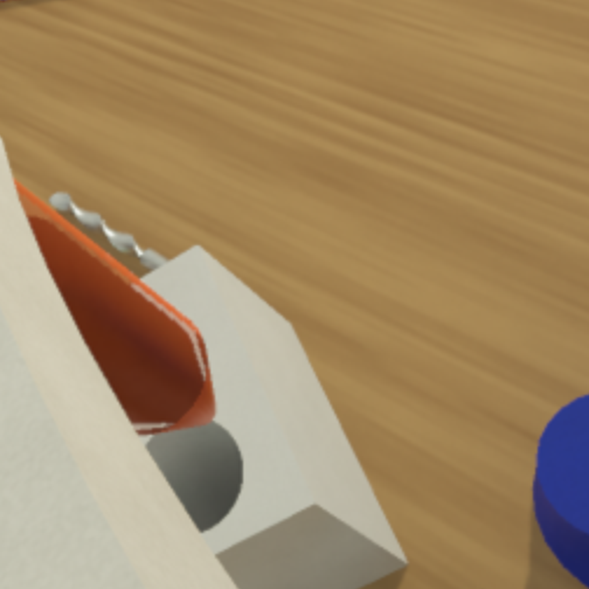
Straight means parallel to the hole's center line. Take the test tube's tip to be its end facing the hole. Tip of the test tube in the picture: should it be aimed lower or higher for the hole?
higher

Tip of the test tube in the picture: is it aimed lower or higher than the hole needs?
lower

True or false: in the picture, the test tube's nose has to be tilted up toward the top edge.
True

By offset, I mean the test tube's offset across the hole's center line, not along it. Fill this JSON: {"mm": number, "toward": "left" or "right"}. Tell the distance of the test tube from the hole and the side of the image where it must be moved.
{"mm": 22.6, "toward": "left"}

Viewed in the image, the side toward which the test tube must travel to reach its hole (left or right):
Left

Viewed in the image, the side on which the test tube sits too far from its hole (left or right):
Right
